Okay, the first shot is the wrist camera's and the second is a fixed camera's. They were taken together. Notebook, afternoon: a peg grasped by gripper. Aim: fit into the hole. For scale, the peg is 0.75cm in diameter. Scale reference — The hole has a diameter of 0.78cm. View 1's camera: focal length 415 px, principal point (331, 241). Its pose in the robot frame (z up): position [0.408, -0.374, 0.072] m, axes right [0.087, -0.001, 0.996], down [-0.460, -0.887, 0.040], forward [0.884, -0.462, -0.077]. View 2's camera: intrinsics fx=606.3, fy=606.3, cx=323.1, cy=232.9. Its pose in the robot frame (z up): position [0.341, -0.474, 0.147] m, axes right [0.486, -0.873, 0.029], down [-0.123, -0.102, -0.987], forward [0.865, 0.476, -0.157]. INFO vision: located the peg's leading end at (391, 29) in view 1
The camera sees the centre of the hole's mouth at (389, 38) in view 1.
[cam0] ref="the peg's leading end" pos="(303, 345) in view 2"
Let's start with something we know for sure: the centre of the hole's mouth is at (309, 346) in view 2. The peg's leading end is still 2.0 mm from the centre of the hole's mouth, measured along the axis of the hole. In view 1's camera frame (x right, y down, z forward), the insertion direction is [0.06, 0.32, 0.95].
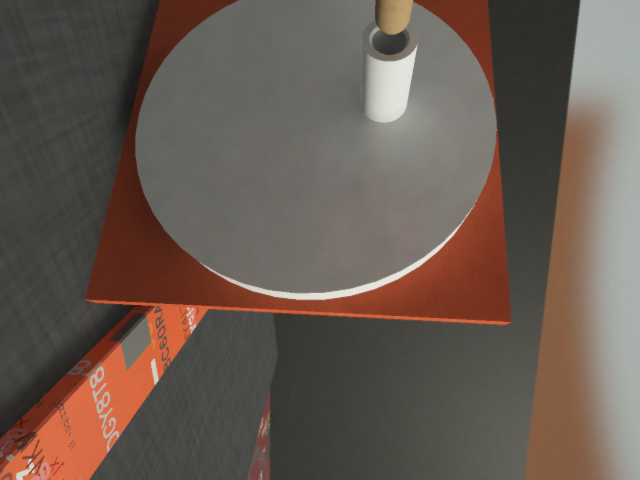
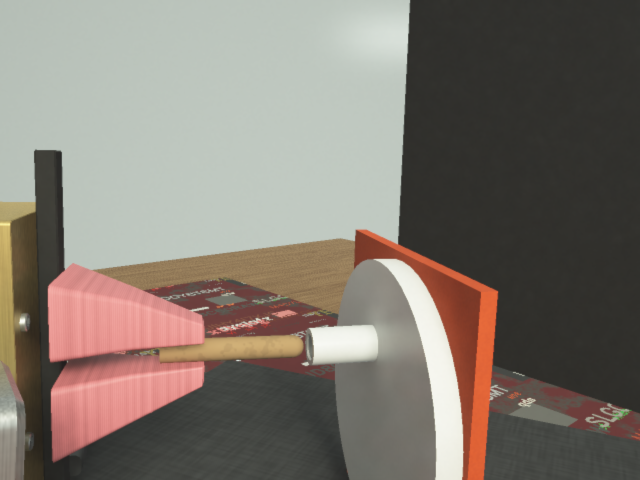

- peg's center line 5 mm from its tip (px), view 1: (393, 9)
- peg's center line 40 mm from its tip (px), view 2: (182, 350)
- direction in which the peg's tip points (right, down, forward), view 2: [0.98, 0.00, 0.21]
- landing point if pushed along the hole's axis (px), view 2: (309, 345)
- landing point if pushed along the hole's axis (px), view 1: (390, 36)
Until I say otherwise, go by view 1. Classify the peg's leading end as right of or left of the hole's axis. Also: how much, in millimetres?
right, 0.2 mm
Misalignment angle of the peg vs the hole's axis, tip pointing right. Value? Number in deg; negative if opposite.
-0.2
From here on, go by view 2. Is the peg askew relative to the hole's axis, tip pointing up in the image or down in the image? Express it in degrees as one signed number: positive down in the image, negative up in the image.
1.3
